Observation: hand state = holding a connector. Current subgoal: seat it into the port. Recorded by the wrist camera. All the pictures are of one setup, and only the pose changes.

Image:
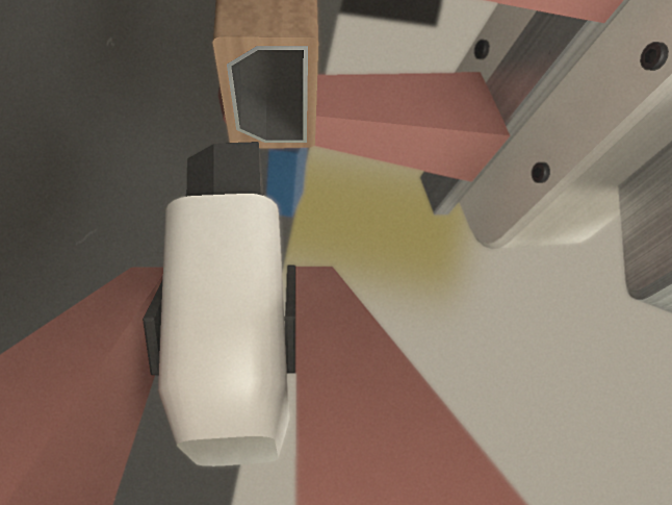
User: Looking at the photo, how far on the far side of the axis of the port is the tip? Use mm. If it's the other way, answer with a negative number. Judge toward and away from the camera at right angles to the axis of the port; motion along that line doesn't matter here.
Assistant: 1
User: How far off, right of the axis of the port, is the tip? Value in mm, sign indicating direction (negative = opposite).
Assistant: -6
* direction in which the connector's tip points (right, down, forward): [-0.07, -0.91, 0.40]

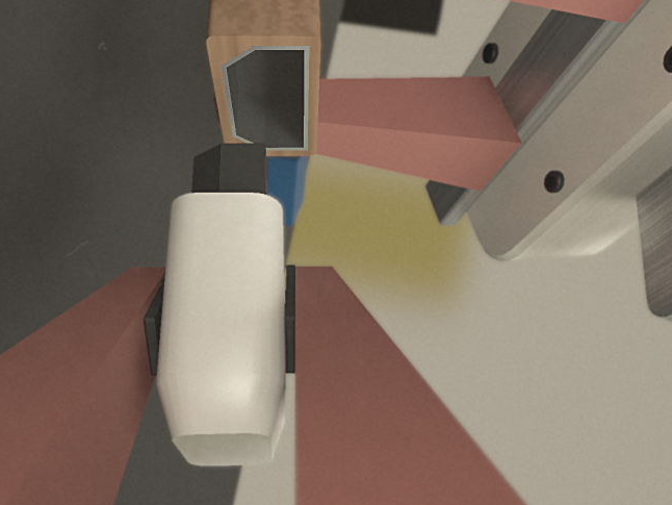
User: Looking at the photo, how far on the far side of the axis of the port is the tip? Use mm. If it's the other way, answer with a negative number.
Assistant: 7
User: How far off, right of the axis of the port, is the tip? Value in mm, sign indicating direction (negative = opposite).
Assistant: -5
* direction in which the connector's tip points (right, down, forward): [-0.04, -0.90, 0.43]

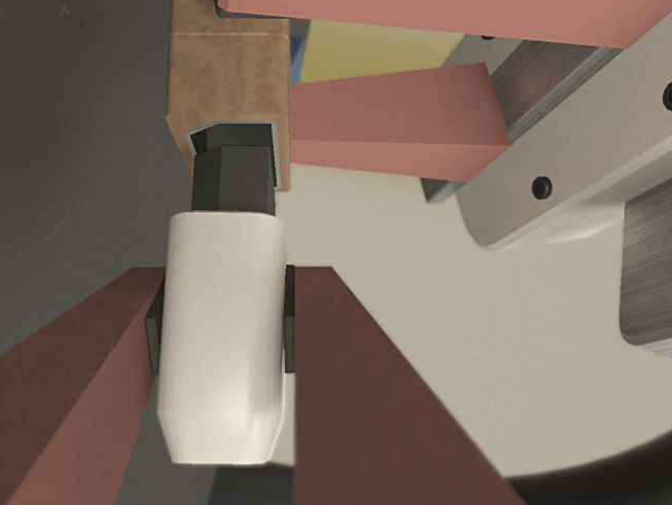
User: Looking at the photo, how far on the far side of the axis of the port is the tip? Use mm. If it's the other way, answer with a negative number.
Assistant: 2
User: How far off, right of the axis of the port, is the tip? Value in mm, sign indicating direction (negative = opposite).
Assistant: 0
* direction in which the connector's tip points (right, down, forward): [0.01, -0.98, 0.21]

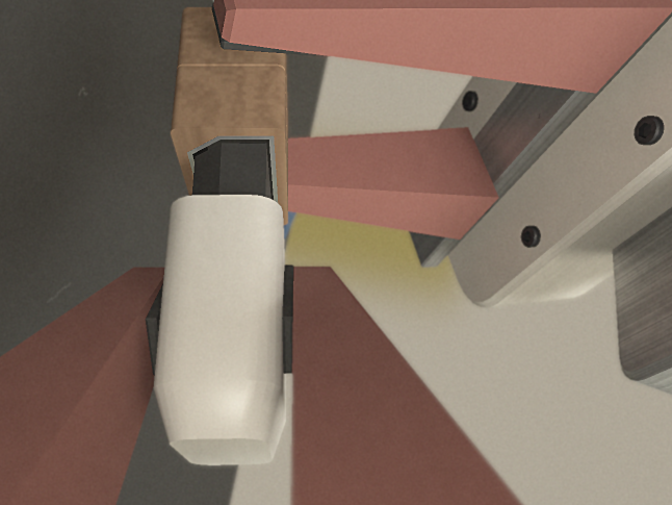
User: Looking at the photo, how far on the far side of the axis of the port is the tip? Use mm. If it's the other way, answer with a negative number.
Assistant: 0
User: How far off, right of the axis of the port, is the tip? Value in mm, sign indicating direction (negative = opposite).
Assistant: 0
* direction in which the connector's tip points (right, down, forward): [-0.02, -0.92, 0.40]

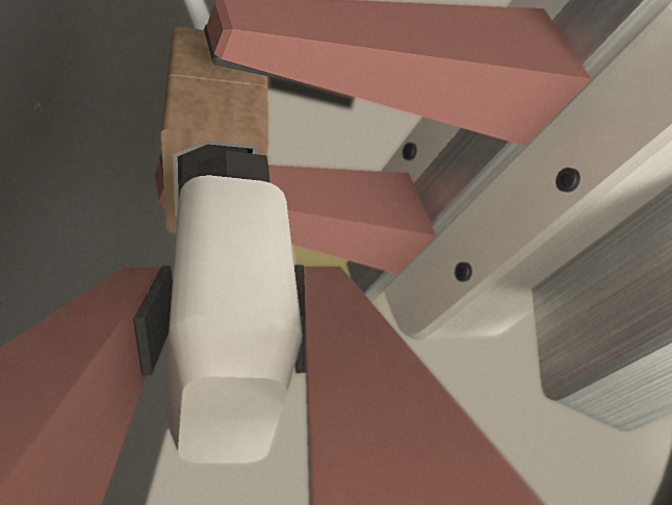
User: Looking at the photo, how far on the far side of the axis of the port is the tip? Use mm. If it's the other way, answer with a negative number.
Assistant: 0
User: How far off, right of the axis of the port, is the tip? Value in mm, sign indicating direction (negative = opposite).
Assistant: 2
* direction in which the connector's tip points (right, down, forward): [-0.10, -0.75, 0.65]

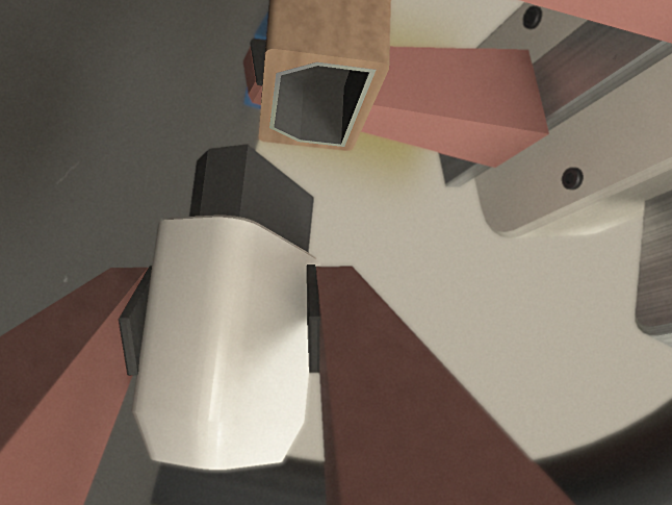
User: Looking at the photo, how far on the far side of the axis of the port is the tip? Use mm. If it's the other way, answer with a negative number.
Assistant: 4
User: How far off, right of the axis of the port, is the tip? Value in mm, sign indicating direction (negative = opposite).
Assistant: -9
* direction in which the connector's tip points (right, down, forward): [0.10, -0.98, 0.15]
